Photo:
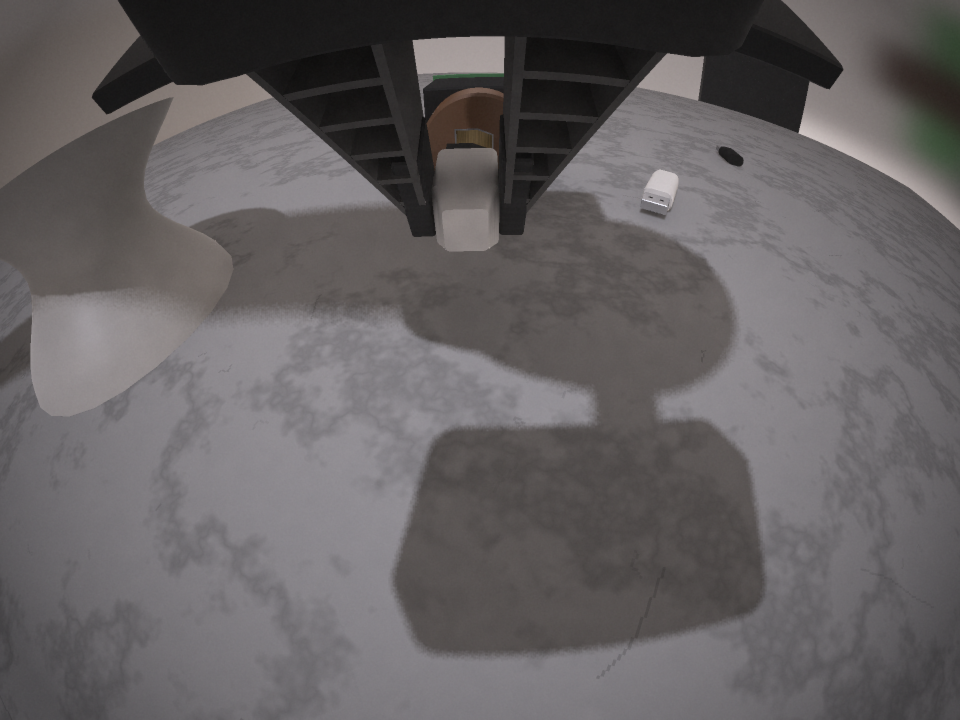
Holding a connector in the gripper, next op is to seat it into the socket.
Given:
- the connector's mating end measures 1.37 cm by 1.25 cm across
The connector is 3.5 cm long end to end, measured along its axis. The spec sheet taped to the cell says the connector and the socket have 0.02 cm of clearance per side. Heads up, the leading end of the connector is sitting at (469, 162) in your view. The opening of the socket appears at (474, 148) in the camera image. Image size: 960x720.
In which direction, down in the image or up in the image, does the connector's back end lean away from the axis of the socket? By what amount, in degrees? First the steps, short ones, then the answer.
Tip at (469, 162)
30 mm back along its center line: (466, 219)
If it were straight, that would be at (466, 197)
The difference has a component of 22.9 px down in the image
At about 3.76 px/mm, that's 22.9 / 3.76 = 6.1 mm
Its back end leans asin(6.1 / 30) = 12° that way, so its tip points up in the image
=> 12° down
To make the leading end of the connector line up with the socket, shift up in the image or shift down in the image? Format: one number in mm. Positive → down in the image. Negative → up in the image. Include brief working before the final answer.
Tip at (469, 162), socket at (474, 148)
Gap along the axis ≈ 29.6 mm
Pushed straight in, it lands at (470, 140)
Its miss has a component of 7.3 px up in the image
Scale that way ≈ 2.52 px/mm
Offset = 7.3 / 2.52 = 2.9 mm
=> 2.9
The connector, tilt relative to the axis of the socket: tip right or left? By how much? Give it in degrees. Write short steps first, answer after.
Tip at (469, 162)
30 mm back along its center line: (466, 219)
If it were straight, that would be at (466, 197)
The difference has a component of 0.4 px left
At about 4.18 px/mm, that's 0.4 / 4.18 = 0.1 mm
Its back end leans asin(0.1 / 30) = 0° that way
=> 0°
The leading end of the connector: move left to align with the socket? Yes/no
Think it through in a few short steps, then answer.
Tip at (469, 162), socket at (474, 148)
Gap along the axis ≈ 29.6 mm
Pushed straight in, it lands at (470, 140)
Its miss has a component of 3.6 px left
Scale that way ≈ 2.72 px/mm
Offset = 3.6 / 2.72 = 1.3 mm
=> no
